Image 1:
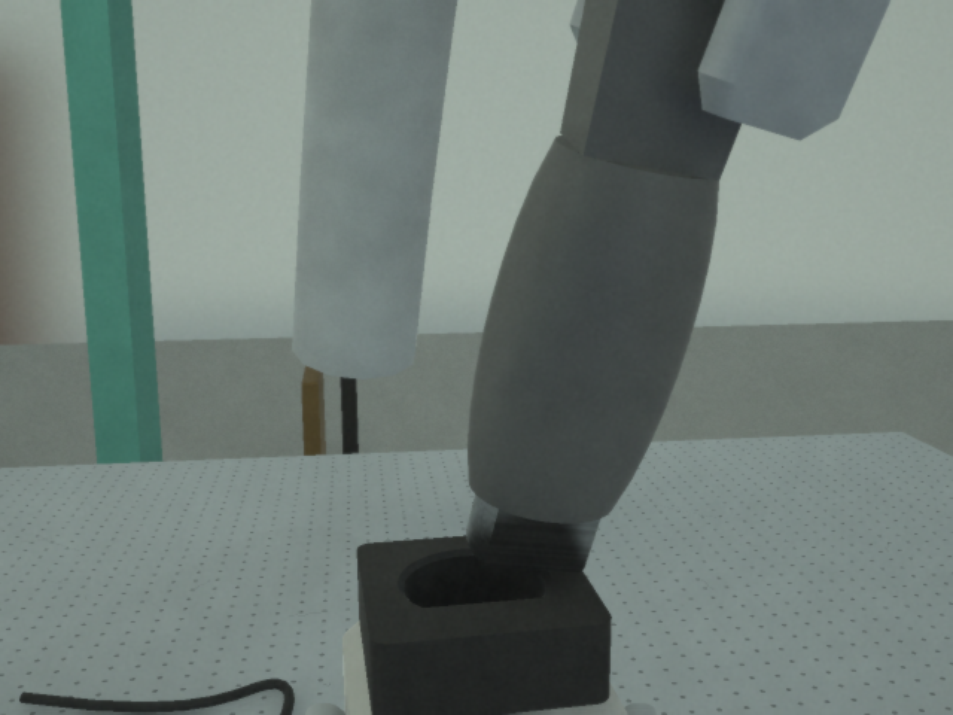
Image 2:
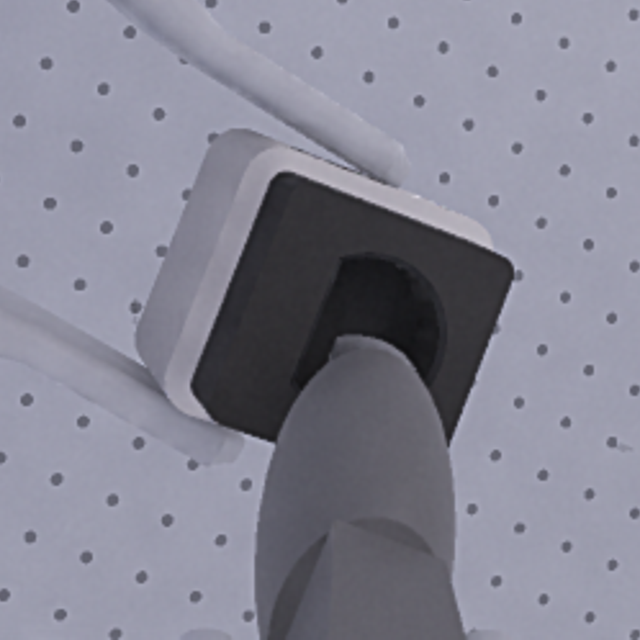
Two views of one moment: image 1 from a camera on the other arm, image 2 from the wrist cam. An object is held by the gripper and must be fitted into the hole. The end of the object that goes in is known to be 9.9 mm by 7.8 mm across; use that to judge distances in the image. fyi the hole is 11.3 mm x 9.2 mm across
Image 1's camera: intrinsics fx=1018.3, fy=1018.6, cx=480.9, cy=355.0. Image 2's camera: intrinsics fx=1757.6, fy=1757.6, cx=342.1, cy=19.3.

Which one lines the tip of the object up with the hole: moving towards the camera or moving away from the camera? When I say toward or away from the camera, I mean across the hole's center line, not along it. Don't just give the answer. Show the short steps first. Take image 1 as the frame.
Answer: Image 1: tip at (525, 548), hole at (474, 580)
Image 2: tip at (353, 402), hole at (365, 338)
Let g be the gap along the axis, d the offset away from image 1's camera, and s the offset to the right in image 1
s ≈ 4.0 mm
In image 1 it looks 2.4 mm out along the axis: 0.9 g + 0.43 d - 0.01 s = 2.4
In image 2 it looks 1.9 mm out along the axis: 0.36 g + 0.93 d + 0.08 s = 1.9
Solving: g = 2.3 mm, d = 0.8 mm
So: towards
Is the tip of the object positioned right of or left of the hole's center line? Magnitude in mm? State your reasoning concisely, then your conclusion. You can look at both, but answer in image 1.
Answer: Tip at (525, 548), hole at (474, 580)
Gap along the axis ≈ 2.3 mm
Pushed straight in, it lands at (525, 575)
Its miss has a component of 50.4 px right
Scale that way ≈ 12.56 px/mm
Offset = 50.4 / 12.56 = 4.0 mm
So: 4.0 mm right
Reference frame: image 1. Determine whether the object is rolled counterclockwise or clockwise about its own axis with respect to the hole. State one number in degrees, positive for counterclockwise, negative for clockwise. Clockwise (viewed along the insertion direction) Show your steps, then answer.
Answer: Across its tip, its midline runs from (468, 544) to (580, 552)
Matched to the hole, that would run from (468, 543) to (580, 553)
So it's rolled about 2° counterclockwise
So: 2
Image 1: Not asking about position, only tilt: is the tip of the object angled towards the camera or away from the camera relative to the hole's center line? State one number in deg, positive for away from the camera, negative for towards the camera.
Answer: 11
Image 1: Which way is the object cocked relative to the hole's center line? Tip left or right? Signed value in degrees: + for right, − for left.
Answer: -13
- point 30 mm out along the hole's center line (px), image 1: (472, 197)
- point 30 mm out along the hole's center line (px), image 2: (524, 460)
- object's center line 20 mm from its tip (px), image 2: (354, 523)
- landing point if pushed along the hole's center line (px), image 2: (344, 394)
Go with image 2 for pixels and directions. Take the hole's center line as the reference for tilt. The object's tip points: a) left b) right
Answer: b
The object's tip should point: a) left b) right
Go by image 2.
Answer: a
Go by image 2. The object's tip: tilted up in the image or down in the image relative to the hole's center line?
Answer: up
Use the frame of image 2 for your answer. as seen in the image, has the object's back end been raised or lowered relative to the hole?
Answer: it's been lowered.
